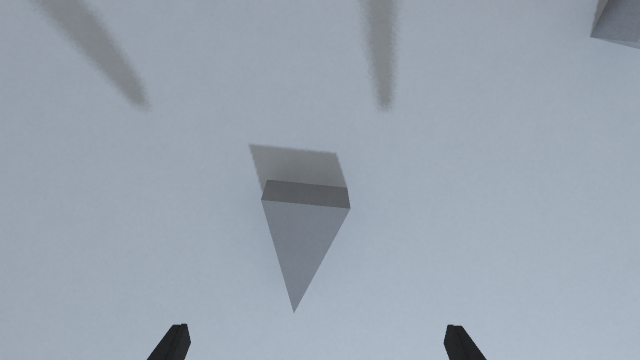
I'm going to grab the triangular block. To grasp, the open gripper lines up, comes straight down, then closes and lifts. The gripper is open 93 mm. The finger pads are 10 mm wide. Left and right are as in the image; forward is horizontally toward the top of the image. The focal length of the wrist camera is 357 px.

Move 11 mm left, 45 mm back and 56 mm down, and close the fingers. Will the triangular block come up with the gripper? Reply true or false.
true
